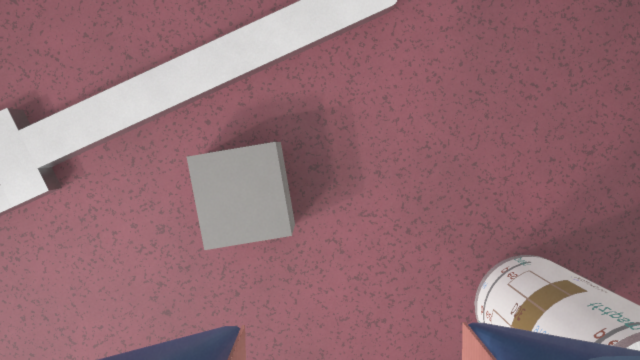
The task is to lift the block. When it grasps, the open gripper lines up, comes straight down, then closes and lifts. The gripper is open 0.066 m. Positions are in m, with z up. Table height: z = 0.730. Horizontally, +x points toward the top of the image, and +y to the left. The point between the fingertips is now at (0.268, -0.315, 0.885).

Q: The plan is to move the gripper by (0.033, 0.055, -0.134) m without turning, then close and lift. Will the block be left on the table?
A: No.

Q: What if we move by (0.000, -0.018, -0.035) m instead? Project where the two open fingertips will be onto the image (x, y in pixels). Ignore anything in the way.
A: (307, 307) and (478, 305)

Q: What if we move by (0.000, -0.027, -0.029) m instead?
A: (332, 314) and (510, 311)
